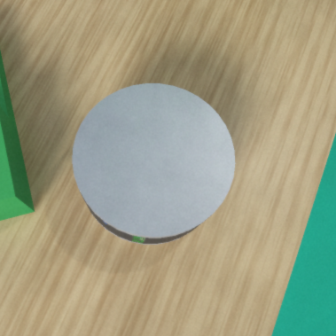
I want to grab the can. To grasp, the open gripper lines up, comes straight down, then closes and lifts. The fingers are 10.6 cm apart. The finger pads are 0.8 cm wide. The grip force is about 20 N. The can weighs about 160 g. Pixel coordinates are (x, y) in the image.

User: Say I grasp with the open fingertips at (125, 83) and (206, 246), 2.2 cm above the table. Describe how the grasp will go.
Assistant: It's held firmly, and lifts cleanly.
